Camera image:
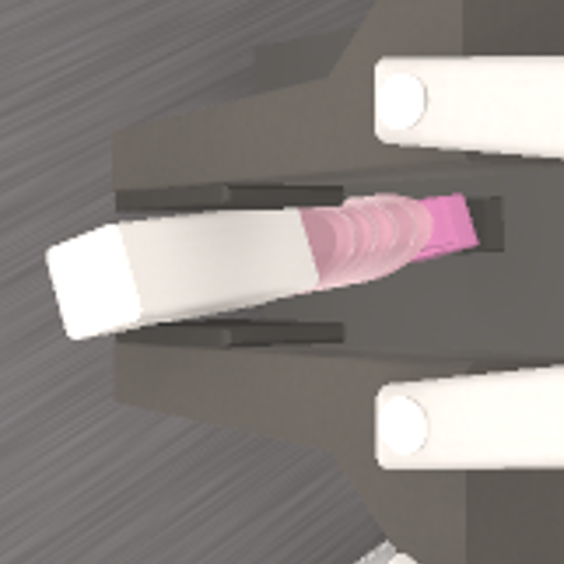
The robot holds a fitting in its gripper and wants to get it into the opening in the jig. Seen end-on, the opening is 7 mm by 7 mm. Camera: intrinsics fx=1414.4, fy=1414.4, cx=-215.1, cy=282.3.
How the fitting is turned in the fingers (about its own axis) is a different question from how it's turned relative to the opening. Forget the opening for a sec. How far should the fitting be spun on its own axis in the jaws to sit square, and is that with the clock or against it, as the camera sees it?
15 degrees with the clock

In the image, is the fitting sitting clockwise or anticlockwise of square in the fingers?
anticlockwise

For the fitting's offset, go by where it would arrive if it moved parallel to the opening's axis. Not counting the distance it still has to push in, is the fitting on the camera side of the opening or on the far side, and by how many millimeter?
On the far side, 1.4 mm.

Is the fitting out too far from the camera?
Yes

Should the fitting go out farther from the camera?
No

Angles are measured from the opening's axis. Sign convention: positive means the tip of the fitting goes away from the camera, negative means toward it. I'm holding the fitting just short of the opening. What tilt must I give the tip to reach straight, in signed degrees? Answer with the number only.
-6

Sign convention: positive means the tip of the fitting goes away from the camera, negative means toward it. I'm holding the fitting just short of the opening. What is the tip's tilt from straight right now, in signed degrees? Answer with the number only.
6

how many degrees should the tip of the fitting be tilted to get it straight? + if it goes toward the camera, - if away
+6°

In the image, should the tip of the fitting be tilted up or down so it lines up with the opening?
down

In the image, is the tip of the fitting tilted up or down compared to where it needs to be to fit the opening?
up

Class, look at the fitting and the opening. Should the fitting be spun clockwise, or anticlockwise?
clockwise

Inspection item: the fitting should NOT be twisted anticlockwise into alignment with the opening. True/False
True

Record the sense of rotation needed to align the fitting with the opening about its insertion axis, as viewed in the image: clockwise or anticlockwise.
clockwise
